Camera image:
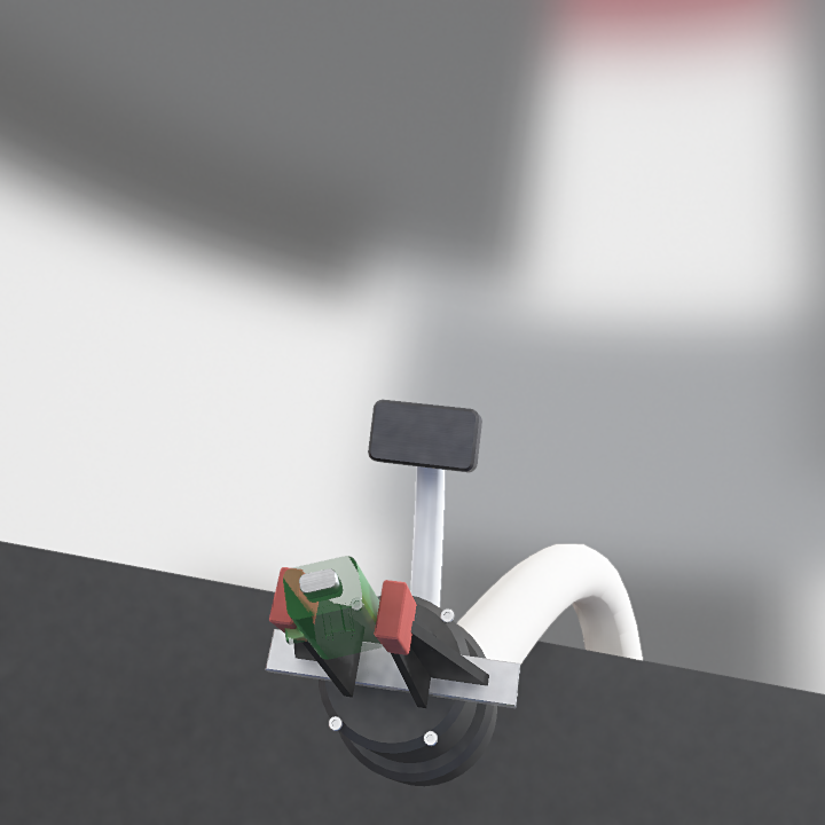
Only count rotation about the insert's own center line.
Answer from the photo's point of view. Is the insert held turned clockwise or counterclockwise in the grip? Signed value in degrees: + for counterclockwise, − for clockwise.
20.4

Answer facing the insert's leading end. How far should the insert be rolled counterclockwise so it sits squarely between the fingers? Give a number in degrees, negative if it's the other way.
-20.4

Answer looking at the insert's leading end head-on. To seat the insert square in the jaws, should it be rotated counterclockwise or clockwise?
clockwise

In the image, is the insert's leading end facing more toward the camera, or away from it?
toward
